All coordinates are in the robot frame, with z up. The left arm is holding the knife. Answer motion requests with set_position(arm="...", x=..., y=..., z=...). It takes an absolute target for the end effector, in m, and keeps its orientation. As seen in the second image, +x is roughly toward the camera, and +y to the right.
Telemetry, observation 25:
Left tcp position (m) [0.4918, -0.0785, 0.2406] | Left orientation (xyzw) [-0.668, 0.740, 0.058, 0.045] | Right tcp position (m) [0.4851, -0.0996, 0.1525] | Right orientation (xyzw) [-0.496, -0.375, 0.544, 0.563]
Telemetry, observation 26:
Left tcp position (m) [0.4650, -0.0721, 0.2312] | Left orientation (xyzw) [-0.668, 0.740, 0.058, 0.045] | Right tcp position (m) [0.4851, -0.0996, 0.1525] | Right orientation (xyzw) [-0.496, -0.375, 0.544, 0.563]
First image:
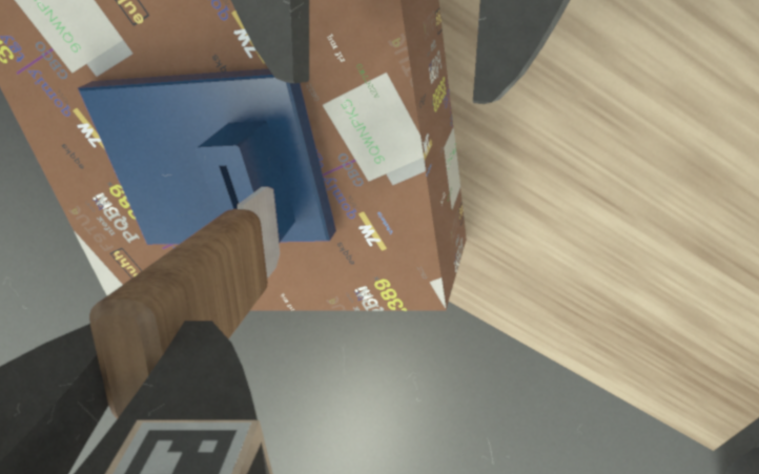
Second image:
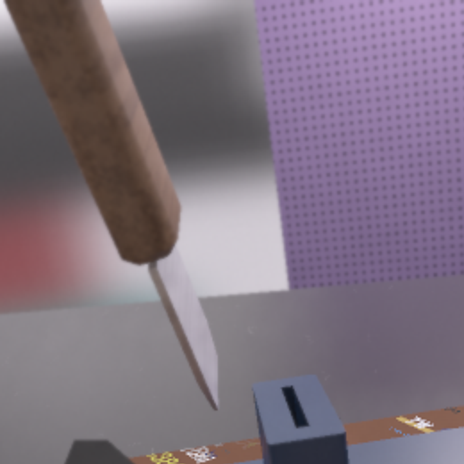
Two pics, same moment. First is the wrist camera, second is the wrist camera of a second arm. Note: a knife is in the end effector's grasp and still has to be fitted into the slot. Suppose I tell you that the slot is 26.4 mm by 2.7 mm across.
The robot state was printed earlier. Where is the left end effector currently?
[0.4650, -0.0721, 0.2312]
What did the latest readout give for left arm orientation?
[-0.668, 0.740, 0.058, 0.045]
